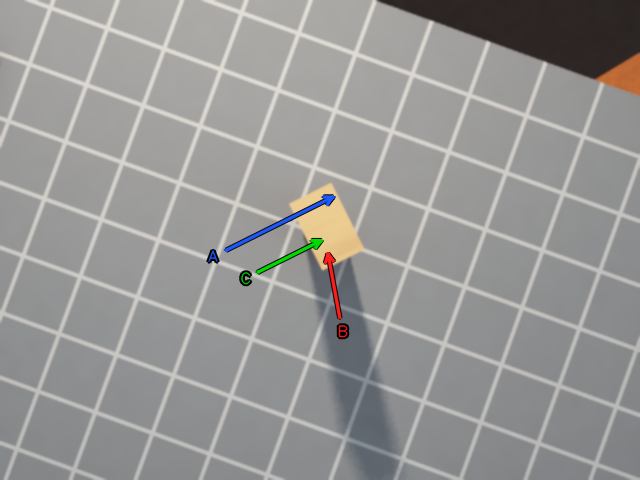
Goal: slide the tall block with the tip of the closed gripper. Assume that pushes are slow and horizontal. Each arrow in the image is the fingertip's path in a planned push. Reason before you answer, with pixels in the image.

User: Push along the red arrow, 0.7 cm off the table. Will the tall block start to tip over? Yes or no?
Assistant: Center of mass: [325, 230]
Path: [339, 317] to [328, 253]
The push is 0.7 cm up, and the edge of the base is 1.8 cm past the center of mass.
Tipping takes table friction over about 2.6, and most tables have less.
Answer: No
